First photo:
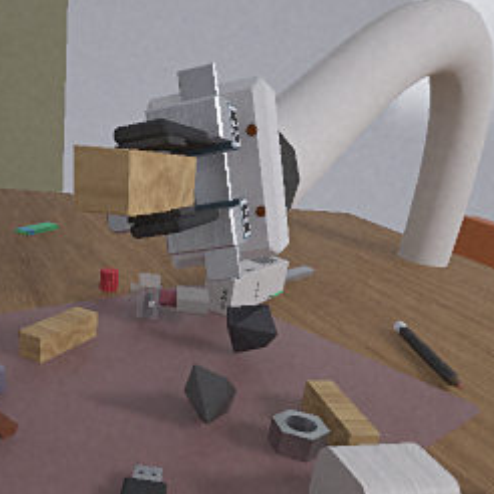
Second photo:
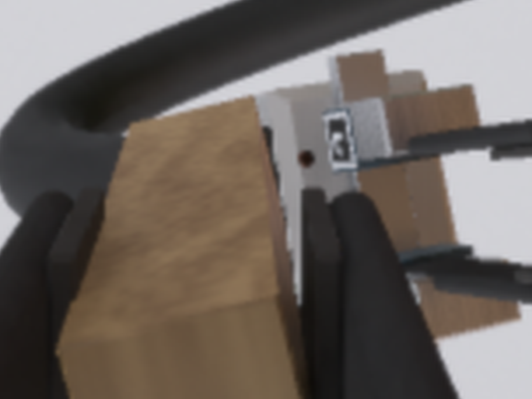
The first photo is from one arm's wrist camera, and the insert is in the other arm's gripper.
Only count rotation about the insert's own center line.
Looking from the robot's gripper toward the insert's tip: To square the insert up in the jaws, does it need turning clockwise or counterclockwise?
clockwise
